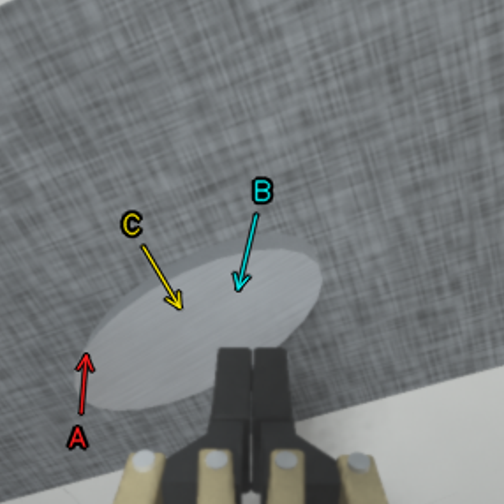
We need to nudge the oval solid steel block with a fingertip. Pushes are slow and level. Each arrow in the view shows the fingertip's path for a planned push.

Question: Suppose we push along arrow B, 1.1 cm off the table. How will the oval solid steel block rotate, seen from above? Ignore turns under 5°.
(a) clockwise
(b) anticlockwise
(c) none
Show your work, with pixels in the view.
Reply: The push goes from (256, 214) to (238, 288).
In the view, it goes mostly down.
The center of mass is at (192, 327).
The push's line passes right of the center of mass.
Pushing down, right of the center of mass, turns it clockwise.
Answer: a
